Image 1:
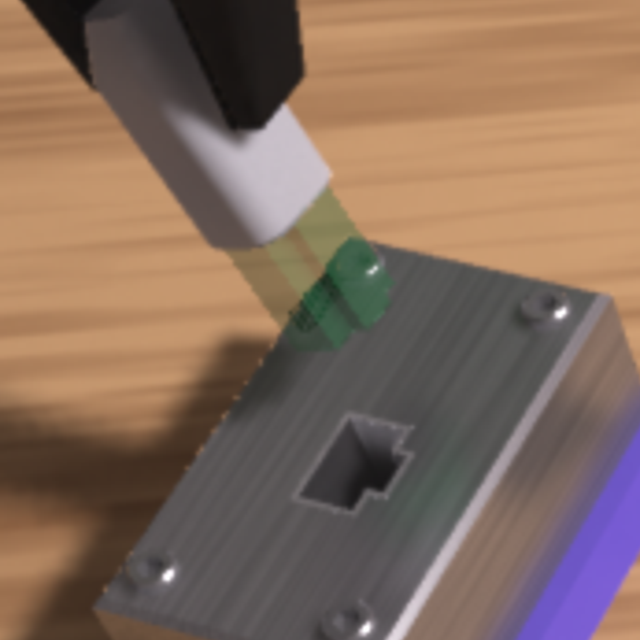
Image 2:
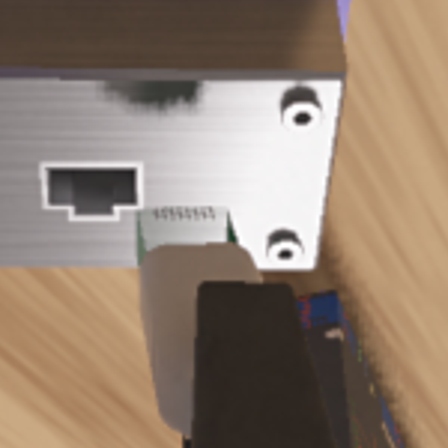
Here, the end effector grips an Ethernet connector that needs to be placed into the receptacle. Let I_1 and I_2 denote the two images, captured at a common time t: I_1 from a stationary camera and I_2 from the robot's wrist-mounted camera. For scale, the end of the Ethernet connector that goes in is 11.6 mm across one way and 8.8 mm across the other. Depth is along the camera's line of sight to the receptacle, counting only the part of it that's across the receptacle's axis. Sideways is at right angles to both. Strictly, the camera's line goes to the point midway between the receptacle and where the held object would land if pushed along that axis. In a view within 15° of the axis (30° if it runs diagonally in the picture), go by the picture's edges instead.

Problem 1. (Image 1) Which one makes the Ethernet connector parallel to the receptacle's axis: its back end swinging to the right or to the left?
right

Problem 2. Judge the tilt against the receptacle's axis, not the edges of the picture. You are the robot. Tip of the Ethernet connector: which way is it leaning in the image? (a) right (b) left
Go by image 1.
a

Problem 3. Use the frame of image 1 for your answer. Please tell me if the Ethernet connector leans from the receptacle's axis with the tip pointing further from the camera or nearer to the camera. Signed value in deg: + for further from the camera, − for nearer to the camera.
-18

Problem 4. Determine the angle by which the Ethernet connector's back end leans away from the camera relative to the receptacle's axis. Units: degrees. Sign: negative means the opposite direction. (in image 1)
18

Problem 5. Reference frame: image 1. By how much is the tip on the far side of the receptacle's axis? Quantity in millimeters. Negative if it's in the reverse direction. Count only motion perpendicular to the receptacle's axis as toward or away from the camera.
10.2

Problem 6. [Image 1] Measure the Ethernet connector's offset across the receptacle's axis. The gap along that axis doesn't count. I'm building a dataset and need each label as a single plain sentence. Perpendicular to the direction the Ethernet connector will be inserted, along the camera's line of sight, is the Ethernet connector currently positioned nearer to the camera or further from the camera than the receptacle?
It is positioned further from the camera.

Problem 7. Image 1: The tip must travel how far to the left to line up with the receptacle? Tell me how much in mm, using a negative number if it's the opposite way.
6.3

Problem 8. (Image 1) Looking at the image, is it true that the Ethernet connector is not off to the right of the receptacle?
No
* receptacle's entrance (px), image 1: (351, 463)
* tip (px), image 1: (346, 318)
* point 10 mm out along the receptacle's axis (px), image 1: (323, 405)
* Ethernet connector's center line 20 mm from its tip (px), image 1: (247, 175)
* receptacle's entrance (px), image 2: (92, 186)
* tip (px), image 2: (181, 229)
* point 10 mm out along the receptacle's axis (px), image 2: (91, 240)
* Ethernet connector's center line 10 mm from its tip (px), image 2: (191, 265)
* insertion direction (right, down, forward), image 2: [-0.05, -0.80, 0.60]
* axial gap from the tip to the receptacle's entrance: 11.0 mm
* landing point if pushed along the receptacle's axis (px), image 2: (179, 169)
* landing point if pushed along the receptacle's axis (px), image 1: (375, 383)

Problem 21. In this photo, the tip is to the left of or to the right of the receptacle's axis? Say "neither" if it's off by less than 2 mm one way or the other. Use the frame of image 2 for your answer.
right

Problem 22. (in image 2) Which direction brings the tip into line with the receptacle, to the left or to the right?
left
